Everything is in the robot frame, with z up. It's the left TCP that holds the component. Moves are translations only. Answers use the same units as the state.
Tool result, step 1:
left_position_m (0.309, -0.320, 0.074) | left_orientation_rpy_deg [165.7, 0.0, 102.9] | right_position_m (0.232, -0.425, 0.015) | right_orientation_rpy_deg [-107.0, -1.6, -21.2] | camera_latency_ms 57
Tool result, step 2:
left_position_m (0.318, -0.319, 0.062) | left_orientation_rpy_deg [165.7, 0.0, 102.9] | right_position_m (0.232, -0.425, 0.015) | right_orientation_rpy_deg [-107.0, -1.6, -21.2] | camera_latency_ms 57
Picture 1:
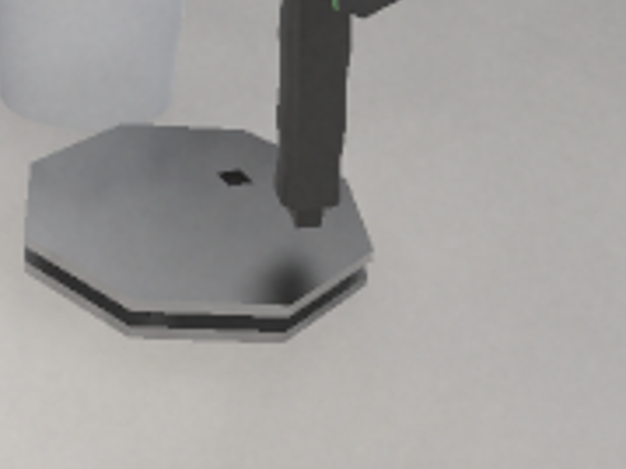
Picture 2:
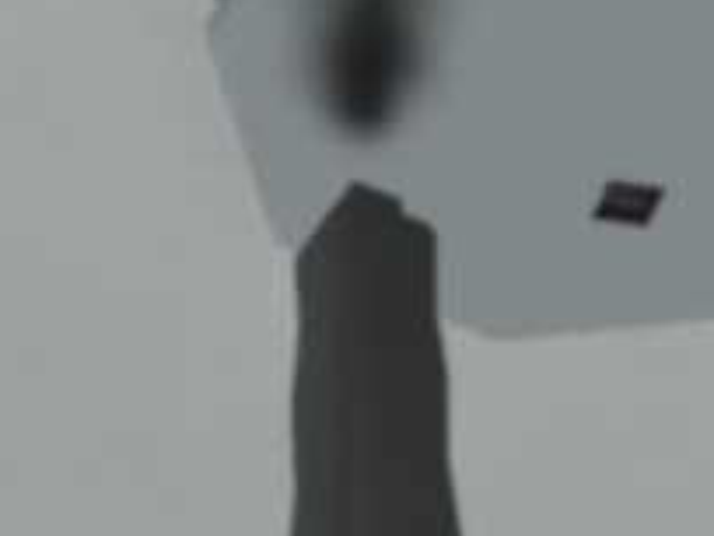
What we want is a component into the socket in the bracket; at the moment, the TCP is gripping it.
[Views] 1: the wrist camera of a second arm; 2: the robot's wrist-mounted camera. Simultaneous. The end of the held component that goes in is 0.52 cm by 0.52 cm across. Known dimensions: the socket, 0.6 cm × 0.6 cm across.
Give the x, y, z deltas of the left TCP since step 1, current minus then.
(0.009, 0.001, -0.012)
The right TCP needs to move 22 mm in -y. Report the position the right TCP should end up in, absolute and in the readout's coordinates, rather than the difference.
(0.232, -0.447, 0.015)
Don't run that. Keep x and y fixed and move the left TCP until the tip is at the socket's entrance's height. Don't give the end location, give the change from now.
(0.000, 0.000, -0.005)
